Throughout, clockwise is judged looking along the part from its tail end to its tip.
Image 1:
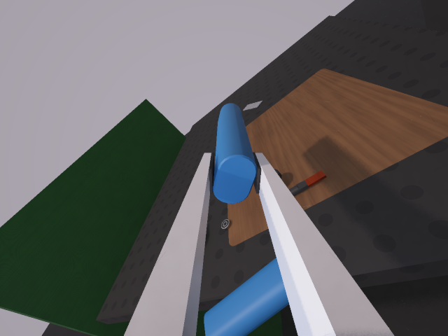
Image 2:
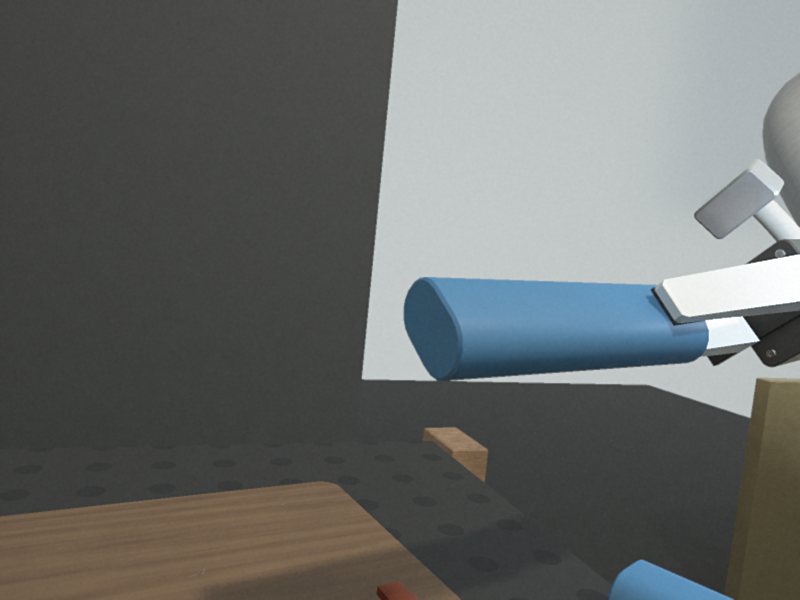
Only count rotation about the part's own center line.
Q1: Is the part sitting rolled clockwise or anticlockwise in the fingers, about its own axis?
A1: clockwise
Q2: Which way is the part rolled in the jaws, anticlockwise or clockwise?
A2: clockwise
